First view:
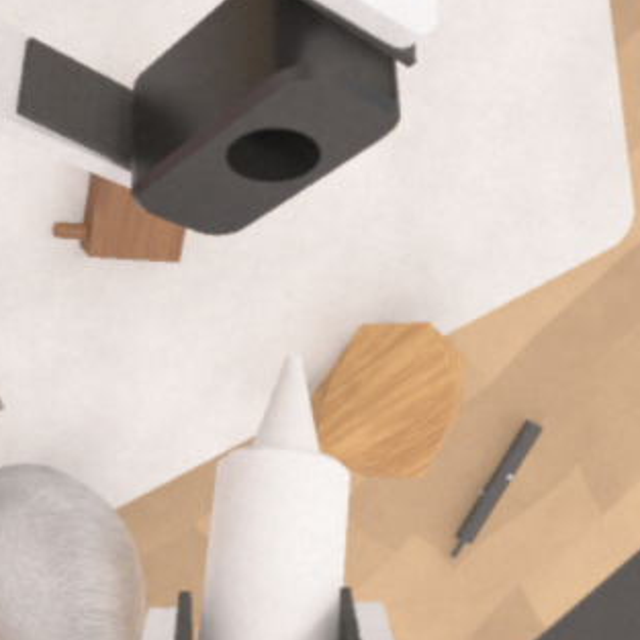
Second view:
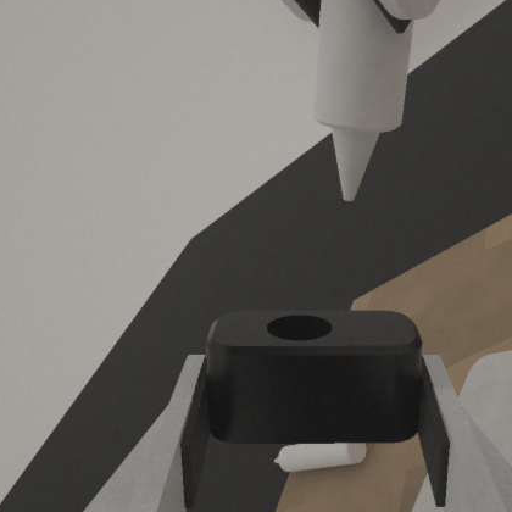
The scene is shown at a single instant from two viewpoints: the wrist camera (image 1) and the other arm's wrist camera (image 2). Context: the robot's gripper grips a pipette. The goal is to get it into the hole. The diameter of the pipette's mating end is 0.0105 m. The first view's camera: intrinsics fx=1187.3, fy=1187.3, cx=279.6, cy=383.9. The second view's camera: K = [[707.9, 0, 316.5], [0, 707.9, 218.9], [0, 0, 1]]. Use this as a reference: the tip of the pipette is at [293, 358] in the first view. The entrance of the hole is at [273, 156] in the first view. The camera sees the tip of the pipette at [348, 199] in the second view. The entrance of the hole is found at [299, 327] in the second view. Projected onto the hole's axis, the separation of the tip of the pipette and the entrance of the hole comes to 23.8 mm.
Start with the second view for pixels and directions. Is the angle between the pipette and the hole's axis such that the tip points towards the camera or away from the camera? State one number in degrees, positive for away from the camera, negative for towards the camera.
5
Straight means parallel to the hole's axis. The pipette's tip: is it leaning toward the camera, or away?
away
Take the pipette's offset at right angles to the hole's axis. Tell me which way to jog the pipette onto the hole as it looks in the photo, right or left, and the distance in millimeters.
Left, 9.9 millimeters
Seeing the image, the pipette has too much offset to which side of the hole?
The right
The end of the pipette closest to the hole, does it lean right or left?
It leans left.
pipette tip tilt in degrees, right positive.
-4
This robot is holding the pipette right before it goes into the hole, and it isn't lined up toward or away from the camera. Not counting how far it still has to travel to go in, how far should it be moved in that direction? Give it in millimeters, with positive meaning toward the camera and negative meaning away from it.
+11.7 mm
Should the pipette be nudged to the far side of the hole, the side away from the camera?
No
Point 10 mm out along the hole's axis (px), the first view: [275, 218]
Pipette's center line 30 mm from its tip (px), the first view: [275, 564]
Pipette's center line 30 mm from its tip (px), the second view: [363, 53]
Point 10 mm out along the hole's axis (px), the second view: [299, 280]
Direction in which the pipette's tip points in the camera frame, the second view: [-0.08, 0.94, 0.33]
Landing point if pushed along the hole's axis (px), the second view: [346, 306]
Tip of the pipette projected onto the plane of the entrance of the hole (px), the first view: [287, 213]
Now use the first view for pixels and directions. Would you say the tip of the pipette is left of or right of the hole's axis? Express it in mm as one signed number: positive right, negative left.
1.8
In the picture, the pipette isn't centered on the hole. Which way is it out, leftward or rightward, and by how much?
Rightward, 1.8 mm
